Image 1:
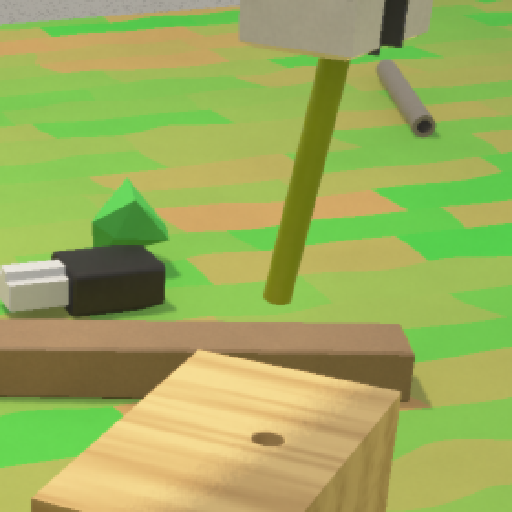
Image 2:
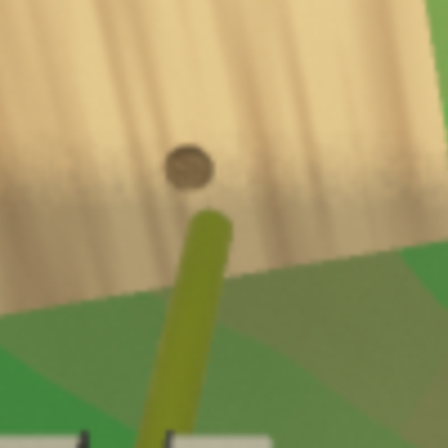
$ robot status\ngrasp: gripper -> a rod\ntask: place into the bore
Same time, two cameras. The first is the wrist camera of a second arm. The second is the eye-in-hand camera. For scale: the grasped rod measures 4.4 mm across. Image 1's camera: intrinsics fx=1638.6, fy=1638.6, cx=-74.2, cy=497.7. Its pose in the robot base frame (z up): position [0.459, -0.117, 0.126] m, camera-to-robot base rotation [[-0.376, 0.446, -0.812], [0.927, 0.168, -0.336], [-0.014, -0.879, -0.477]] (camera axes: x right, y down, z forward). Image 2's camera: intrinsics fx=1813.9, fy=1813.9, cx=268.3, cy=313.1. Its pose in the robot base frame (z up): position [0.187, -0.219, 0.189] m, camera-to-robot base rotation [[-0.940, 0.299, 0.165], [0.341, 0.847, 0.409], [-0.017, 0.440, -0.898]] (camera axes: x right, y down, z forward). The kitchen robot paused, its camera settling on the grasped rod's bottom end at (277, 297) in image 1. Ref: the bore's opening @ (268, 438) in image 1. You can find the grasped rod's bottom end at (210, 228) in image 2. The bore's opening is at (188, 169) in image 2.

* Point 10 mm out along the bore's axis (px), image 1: (273, 380)
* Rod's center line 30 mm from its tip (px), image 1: (320, 119)
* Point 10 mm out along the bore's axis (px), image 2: (182, 205)
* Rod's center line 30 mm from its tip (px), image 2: (165, 434)
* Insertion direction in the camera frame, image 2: [0.02, -0.44, 0.90]
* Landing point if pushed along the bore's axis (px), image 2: (220, 145)
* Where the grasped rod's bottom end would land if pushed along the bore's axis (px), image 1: (265, 426)
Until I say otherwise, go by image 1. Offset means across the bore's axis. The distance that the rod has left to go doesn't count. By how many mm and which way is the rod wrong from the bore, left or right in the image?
0.7 mm left
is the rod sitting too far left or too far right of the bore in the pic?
too far left
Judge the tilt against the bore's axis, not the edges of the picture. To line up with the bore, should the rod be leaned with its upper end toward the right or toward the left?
Its upper end should be leaned toward the left.
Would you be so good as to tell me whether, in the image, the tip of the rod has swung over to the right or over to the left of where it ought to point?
It has swung 7° over to the left.
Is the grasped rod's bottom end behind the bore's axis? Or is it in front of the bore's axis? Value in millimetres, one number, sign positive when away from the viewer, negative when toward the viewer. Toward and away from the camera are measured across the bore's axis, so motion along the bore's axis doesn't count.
4.3
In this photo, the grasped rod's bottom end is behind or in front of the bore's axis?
Behind
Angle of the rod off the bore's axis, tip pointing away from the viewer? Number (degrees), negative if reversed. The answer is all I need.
9
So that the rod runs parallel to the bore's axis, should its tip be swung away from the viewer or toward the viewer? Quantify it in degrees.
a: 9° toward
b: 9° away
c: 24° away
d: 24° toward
a
